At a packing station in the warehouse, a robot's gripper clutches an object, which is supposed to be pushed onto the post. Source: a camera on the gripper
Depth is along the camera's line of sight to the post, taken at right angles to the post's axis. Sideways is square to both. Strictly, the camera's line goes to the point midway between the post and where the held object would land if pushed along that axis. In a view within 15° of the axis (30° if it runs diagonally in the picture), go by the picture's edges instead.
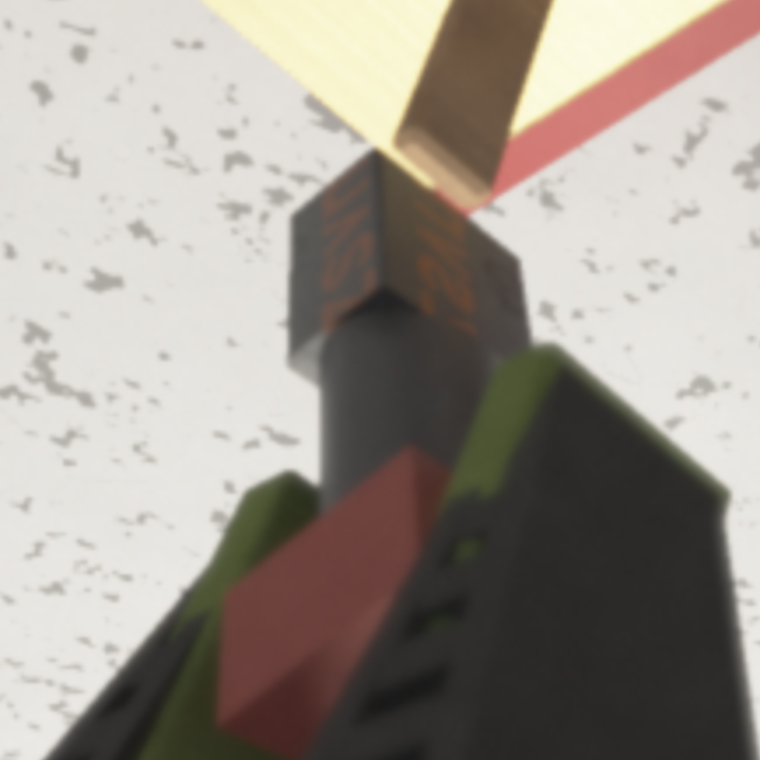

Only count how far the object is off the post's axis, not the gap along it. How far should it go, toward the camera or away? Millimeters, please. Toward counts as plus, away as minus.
-2 mm

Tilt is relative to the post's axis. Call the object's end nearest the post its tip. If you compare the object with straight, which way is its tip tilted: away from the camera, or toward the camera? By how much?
Away from the camera, 13 degrees

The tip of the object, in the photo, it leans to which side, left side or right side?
left

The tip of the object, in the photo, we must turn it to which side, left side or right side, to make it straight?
right

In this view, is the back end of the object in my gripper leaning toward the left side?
No
